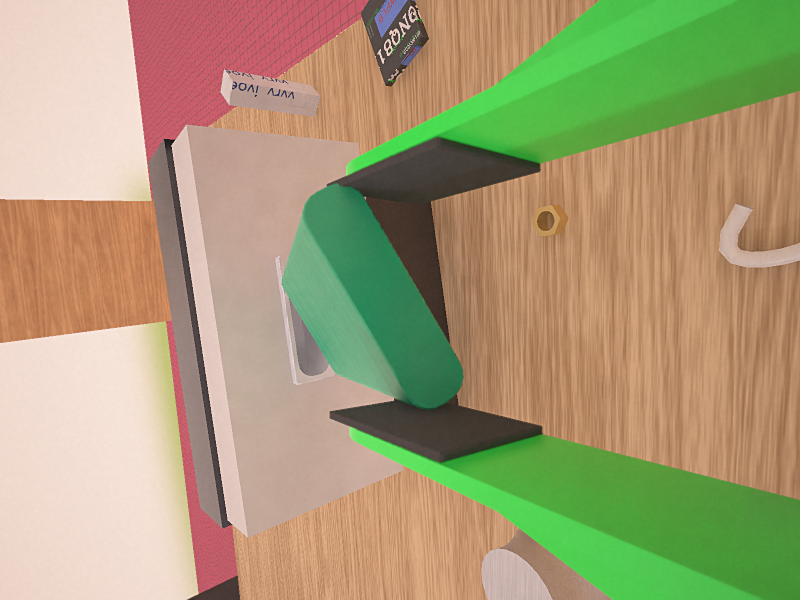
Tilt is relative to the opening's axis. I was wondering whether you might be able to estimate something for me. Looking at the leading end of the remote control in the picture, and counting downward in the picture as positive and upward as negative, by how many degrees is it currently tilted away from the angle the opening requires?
+2°
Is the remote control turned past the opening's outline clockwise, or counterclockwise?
counterclockwise
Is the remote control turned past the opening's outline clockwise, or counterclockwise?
counterclockwise
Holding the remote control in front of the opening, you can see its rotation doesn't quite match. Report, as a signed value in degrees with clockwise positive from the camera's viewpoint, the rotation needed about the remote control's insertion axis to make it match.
+22 degrees
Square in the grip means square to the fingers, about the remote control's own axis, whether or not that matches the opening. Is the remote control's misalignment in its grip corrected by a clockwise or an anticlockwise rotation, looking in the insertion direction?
Clockwise
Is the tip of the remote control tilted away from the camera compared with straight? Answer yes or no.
yes
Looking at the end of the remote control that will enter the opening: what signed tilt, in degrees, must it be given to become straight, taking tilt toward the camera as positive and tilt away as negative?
22°
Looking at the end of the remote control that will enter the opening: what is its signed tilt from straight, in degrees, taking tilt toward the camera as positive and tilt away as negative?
-22°
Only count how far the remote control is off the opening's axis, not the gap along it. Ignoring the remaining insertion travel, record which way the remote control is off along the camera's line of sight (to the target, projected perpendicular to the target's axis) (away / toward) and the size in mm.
Toward, 2.2 mm
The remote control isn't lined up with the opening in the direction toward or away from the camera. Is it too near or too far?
Too near
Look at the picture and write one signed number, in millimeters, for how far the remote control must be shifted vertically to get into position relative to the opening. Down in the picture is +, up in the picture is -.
-2.0 mm
